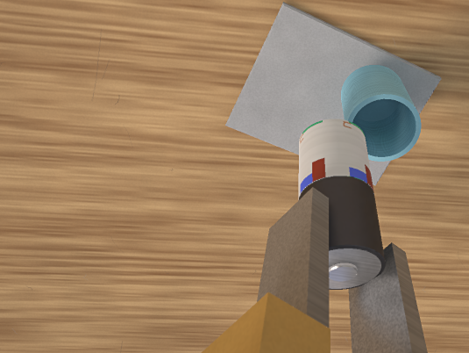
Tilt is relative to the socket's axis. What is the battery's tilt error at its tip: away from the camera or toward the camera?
The tip is off by 17.2° toward the camera.

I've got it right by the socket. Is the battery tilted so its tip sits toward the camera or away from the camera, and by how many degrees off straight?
Tip toward the camera, 17.2°

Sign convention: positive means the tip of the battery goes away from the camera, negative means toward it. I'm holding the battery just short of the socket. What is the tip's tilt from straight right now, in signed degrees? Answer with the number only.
-17.2

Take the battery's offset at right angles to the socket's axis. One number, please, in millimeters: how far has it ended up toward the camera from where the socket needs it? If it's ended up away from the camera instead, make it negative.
+5.5 mm

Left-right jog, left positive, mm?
-21.6 mm
